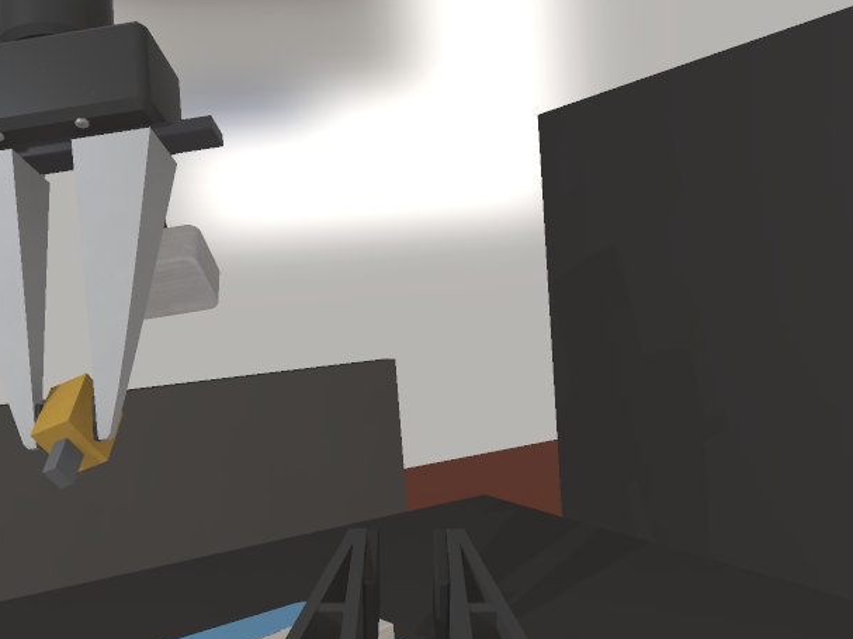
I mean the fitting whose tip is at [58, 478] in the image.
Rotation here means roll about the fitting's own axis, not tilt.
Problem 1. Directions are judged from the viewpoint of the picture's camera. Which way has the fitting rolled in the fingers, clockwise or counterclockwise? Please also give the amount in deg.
Counterclockwise, 17°
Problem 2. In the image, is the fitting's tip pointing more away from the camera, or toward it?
Toward
